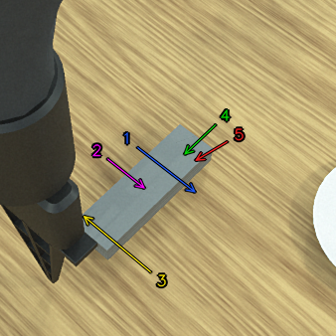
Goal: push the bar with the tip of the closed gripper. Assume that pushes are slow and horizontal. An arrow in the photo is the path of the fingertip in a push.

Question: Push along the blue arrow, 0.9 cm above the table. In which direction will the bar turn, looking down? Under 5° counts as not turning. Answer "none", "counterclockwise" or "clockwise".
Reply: clockwise
